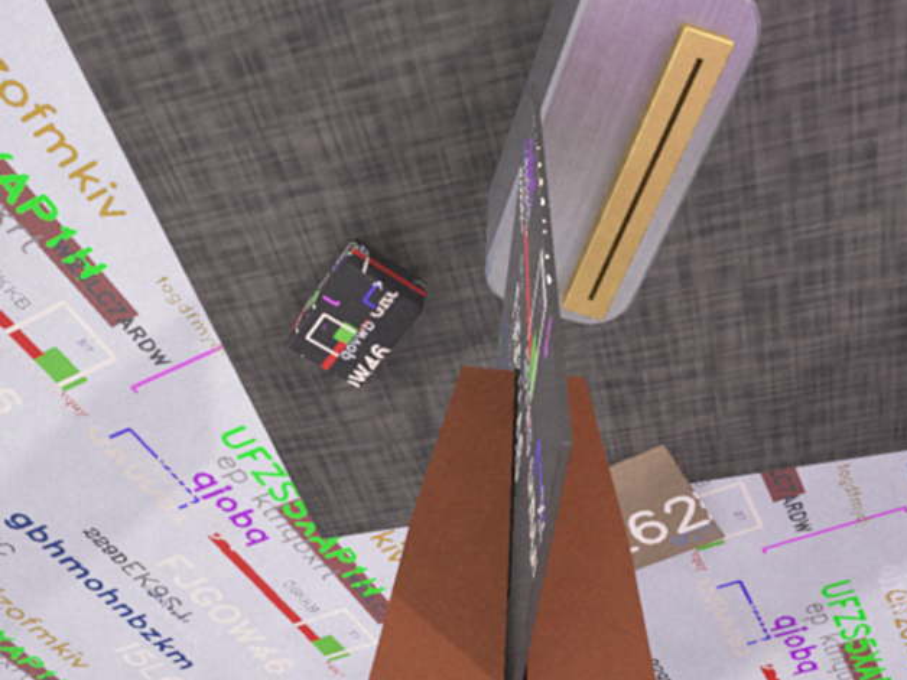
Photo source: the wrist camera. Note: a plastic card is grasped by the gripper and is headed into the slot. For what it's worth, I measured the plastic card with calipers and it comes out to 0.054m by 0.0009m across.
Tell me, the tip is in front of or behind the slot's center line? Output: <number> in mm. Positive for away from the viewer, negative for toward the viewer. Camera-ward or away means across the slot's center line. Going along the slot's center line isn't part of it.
-7.0
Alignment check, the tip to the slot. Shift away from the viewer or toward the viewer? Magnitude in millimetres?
away, 7.0 mm
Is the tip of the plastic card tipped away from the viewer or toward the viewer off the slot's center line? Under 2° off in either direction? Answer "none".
none
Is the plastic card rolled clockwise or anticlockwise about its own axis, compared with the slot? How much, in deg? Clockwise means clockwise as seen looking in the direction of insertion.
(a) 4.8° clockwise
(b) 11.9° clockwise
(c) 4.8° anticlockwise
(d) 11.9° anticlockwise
d
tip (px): (514, 233)
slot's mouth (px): (640, 190)
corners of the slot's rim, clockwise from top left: (694, 62), (701, 65), (594, 297), (589, 295)
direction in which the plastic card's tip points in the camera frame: [0.04, -0.56, 0.83]
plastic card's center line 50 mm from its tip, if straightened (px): (517, 413)
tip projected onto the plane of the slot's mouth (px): (514, 181)
